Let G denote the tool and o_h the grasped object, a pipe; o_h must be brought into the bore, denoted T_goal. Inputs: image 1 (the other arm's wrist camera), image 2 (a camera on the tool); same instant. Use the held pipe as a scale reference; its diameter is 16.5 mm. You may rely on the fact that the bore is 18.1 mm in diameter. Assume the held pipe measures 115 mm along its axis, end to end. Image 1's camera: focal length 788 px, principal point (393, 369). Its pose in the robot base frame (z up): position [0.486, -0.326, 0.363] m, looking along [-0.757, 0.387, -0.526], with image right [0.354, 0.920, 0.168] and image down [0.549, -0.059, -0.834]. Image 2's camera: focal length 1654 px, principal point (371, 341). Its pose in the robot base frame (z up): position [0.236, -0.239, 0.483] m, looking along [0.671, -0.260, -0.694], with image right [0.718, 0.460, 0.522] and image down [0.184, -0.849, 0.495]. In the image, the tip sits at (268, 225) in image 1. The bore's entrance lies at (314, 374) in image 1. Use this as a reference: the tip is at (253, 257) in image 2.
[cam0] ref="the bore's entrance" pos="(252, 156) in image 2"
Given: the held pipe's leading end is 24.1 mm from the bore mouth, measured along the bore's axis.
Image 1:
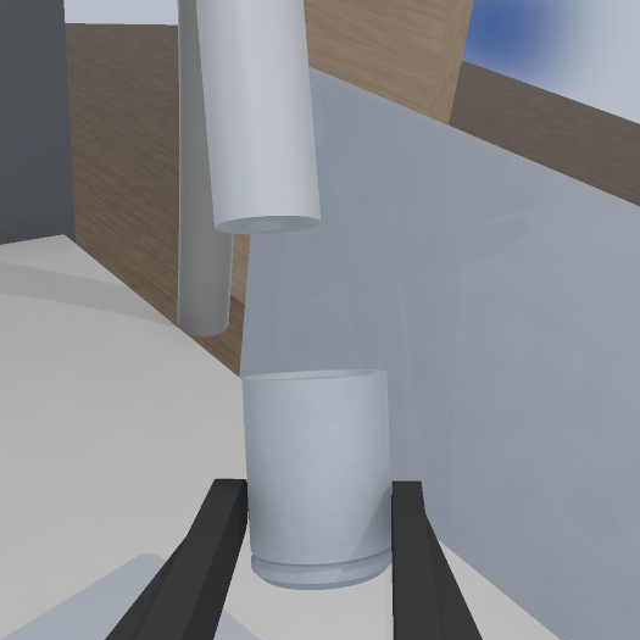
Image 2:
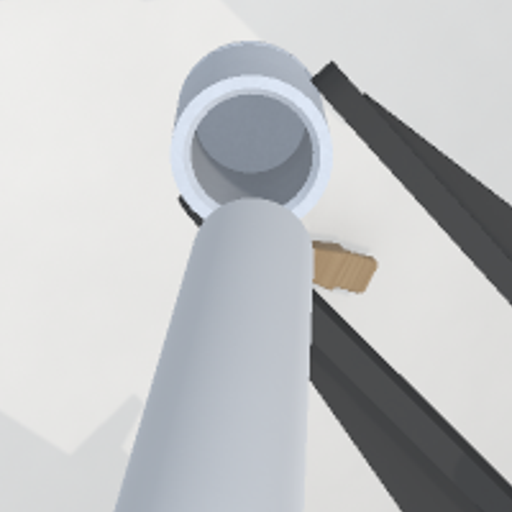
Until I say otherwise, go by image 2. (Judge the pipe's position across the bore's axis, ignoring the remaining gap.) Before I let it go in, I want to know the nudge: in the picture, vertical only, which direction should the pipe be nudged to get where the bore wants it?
Up
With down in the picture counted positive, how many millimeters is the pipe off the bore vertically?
8.4 mm
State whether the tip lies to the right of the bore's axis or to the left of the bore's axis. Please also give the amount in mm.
left, 0.3 mm
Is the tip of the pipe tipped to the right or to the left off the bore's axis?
right
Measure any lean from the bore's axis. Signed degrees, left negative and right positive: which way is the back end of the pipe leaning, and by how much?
-3°
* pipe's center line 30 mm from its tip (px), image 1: (252, 33)
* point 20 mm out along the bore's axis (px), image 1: (309, 253)
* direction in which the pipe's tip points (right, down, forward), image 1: [0.08, 1.00, 0.02]
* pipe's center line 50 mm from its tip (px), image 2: (231, 386)
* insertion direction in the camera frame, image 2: [-0.08, -0.33, 0.94]
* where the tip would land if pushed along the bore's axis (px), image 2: (251, 211)
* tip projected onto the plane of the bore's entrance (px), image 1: (275, 378)
